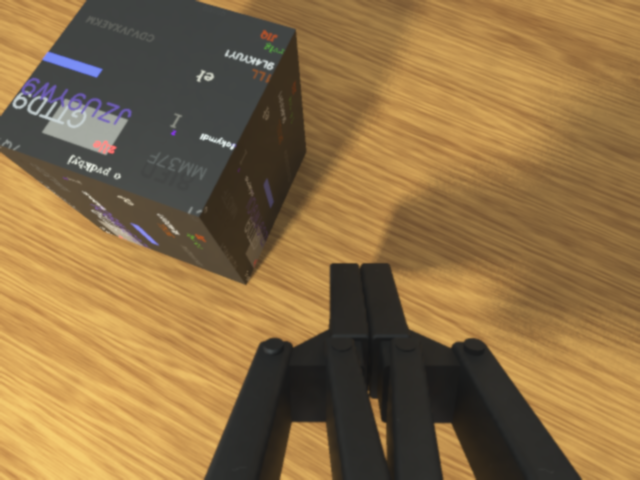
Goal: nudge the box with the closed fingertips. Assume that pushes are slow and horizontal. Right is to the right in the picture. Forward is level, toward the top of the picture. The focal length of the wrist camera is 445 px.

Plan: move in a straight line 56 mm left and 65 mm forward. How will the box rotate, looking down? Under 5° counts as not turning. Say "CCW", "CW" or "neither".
CCW

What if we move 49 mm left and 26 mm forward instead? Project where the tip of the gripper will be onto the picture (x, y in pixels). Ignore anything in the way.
(215, 217)

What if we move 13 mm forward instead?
(357, 250)
